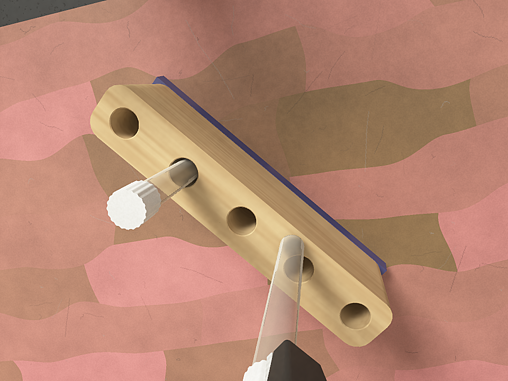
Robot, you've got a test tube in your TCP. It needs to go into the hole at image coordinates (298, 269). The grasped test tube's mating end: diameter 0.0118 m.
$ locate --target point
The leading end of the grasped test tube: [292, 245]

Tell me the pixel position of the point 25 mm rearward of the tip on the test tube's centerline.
[288, 268]

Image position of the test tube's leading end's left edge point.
[281, 243]

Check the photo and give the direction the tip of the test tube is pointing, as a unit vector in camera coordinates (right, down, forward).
[0.15, -0.26, 0.95]

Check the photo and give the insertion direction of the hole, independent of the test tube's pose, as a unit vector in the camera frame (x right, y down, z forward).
[0.17, -0.25, 0.95]

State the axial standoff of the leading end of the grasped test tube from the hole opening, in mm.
1.2

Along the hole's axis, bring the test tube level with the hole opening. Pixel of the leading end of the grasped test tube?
[292, 244]

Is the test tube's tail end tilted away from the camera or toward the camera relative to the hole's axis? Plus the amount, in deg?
0.1° away

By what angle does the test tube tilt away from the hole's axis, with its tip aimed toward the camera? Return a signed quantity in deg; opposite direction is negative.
0.1

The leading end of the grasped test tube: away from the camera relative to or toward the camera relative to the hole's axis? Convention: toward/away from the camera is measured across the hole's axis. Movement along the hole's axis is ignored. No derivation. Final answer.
Toward

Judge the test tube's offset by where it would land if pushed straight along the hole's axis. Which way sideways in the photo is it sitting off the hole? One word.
left

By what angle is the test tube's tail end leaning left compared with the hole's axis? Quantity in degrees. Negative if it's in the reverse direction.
-1.1

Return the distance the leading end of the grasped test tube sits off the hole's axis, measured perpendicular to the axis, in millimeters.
13.4
